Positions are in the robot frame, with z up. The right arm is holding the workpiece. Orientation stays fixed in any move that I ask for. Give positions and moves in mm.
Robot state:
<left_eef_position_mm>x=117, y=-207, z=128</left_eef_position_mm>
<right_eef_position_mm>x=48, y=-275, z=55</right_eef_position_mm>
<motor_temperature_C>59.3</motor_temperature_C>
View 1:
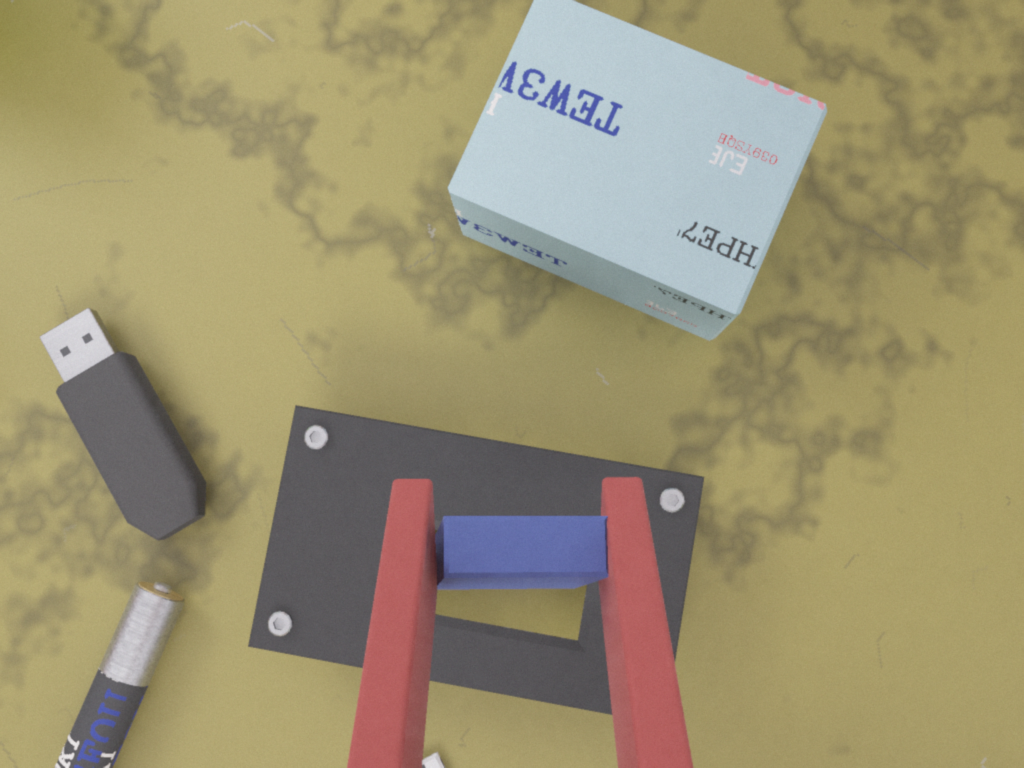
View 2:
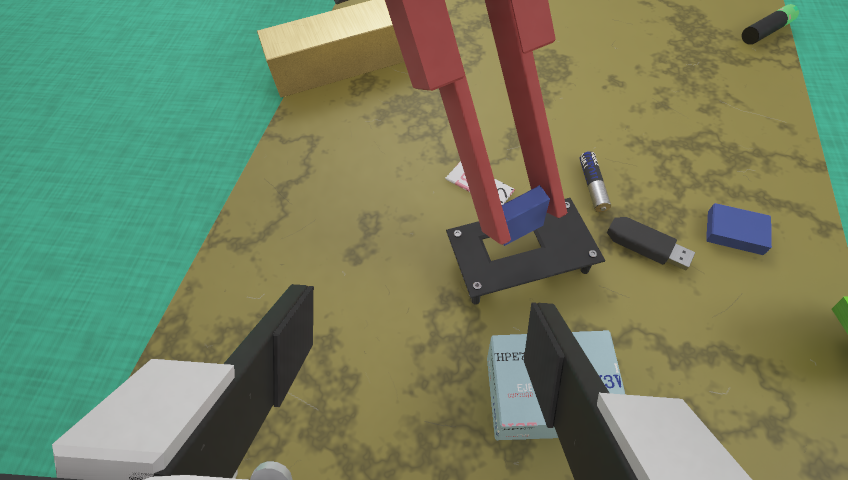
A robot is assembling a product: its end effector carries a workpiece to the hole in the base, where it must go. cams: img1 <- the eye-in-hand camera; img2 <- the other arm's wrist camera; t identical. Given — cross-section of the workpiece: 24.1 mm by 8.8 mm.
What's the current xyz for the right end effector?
x=48, y=-275, z=55

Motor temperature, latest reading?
59.3 C

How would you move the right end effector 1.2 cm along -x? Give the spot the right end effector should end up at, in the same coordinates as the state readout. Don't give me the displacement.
x=36, y=-275, z=55
